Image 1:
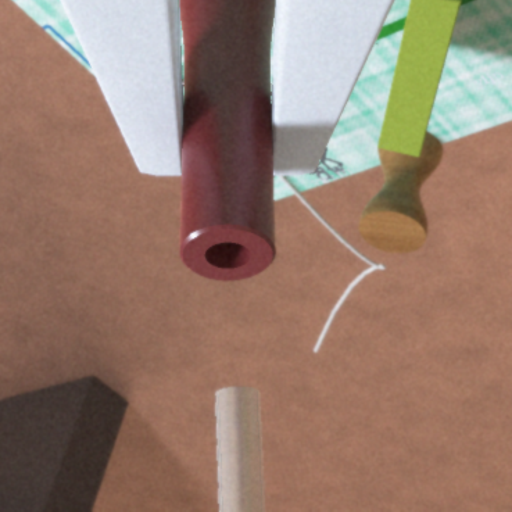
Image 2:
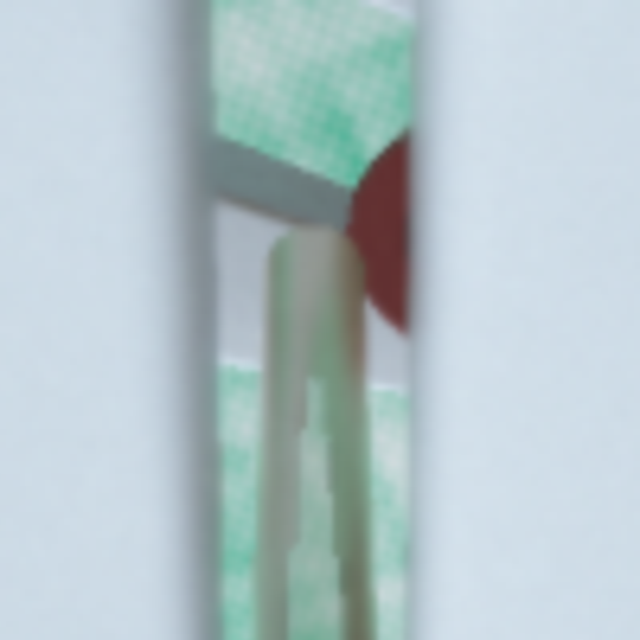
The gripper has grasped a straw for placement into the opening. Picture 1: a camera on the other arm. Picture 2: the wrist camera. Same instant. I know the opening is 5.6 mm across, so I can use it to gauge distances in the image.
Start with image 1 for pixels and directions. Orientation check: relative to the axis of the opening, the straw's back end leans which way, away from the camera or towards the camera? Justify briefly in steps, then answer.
If it were straight, the straw would be seen about 61° from end-on
It's seen about 73° from end-on
Its back end leans 73 - 61 = 12° away from the camera, so its tip points towards the camera
Answer: Away

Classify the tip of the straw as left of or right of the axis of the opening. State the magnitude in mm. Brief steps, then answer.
Tip at (237, 393), opening at (227, 255)
Gap along the axis ≈ 21.0 mm
Pushed straight in, it lands at (236, 238)
Its miss has a component of 8.9 px right
Scale that way ≈ 8.23 px/mm
Offset = 8.9 / 8.23 = 1.1 mm
Answer: Right, 1.1 mm

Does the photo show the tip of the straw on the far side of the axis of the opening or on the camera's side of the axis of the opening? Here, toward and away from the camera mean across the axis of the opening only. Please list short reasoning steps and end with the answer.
Image 1: tip at (237, 393), opening at (227, 255)
Image 2: tip at (313, 276), opening at (459, 239)
Let g be the gap along the axis, d the offset away from image 1's camera, and s the offset to the right in image 1
s ≈ 1.1 mm
In image 1 it looks 15.1 mm out along the axis: 0.82 g + 0.57 d = 15.1
In image 2 it looks -3.7 mm across the axis (right is positive): 0.91 d - 0.41 s = -3.7
Solving: g = 20.9 mm, d = -3.6 mm
Answer: Camera's side
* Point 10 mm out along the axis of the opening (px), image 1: (227, 325)
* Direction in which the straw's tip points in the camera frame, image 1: [-0.03, -0.89, 0.45]
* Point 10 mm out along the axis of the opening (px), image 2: (421, 278)
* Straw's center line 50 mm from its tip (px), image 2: (314, 574)
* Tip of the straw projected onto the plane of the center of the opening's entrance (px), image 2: (399, 193)

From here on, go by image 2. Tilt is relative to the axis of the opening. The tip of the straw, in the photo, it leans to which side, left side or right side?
left

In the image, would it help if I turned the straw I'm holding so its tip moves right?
Yes

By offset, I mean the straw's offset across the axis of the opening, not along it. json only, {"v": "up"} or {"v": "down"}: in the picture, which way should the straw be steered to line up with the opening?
{"v": "down"}

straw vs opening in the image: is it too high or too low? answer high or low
high
